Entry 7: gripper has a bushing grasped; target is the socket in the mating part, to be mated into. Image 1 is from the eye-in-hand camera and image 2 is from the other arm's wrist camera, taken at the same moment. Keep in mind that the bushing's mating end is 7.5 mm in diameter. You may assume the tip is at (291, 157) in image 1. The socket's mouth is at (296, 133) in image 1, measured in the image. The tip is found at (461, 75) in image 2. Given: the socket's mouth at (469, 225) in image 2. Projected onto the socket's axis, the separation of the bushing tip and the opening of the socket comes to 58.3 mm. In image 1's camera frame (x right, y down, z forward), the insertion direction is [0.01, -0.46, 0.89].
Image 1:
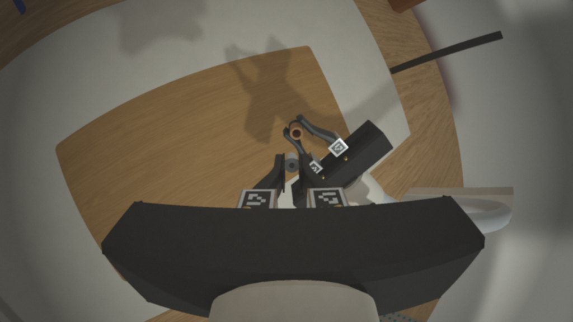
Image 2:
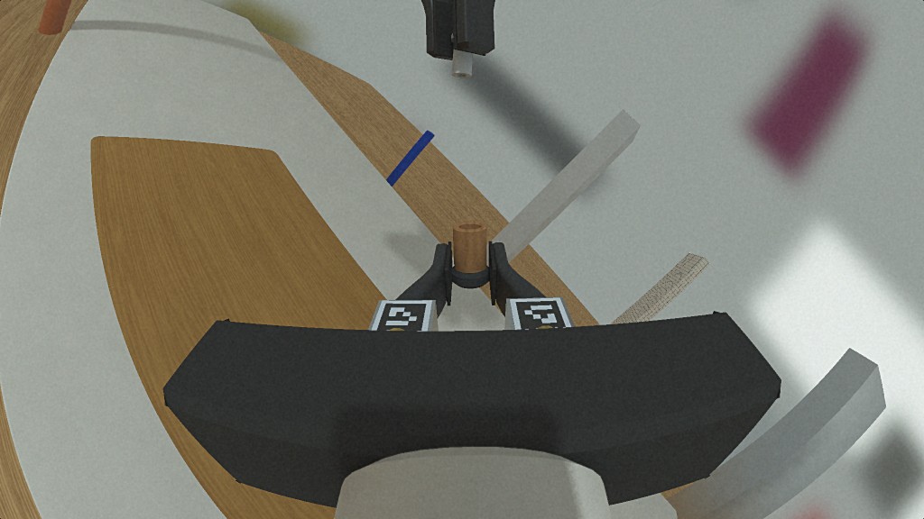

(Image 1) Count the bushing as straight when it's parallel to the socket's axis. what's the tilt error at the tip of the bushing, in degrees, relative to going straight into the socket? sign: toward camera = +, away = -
-8°

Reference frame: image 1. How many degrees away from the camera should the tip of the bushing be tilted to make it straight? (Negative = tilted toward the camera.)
-8°

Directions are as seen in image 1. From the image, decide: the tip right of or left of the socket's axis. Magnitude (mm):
left, 5.1 mm

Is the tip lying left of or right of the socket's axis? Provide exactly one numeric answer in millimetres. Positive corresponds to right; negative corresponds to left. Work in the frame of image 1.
-5.1

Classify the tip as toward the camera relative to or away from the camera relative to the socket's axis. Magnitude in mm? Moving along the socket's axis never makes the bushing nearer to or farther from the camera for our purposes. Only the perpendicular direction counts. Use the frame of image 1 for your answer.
toward, 3.0 mm

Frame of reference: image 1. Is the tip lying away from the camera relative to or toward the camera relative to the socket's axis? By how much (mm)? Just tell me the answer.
toward, 3.0 mm

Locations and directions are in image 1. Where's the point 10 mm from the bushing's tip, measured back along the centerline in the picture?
(291, 162)

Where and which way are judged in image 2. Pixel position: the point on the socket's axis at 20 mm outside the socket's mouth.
(468, 174)

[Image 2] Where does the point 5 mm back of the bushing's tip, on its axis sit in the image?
(462, 63)

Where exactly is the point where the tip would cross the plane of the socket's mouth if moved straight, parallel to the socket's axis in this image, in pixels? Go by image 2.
(465, 222)

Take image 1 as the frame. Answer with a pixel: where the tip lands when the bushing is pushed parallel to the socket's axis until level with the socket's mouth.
(291, 131)
